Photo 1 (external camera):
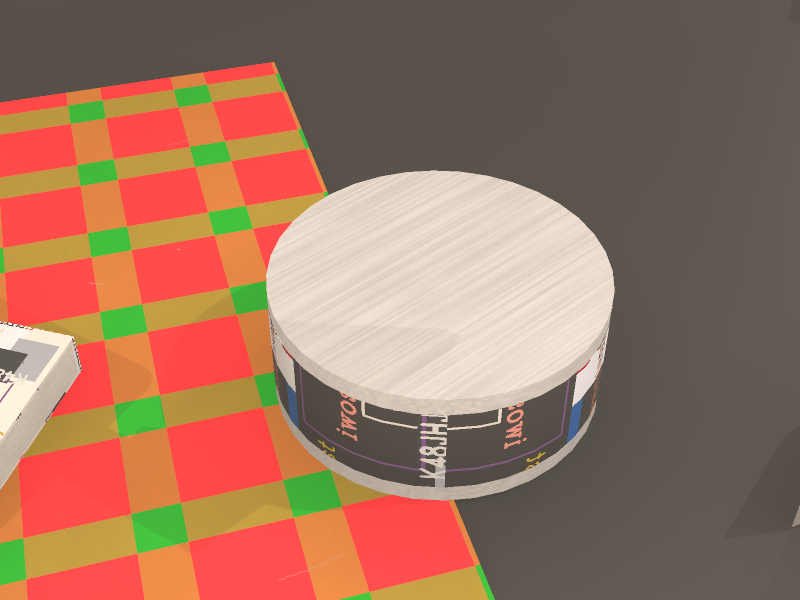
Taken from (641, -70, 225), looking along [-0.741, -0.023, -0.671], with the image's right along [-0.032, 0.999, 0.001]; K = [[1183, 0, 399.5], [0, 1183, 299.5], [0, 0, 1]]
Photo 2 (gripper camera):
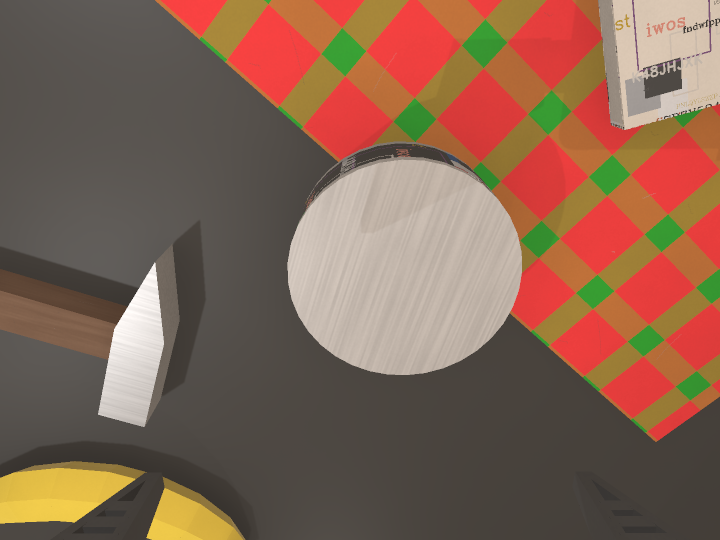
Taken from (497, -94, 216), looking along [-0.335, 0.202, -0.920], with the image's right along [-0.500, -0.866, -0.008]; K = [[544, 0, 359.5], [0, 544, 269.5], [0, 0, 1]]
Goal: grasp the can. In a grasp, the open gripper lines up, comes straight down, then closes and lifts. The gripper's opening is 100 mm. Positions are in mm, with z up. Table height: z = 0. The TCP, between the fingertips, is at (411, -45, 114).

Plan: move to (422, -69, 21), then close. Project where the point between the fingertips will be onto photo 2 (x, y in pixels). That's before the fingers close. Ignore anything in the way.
(405, 258)

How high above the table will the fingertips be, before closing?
21 mm

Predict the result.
It's held firmly, and lifts cleanly.

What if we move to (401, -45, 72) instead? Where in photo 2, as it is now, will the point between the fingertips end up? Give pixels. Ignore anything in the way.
(383, 404)

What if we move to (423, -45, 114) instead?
(342, 446)

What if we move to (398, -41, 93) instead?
(376, 459)
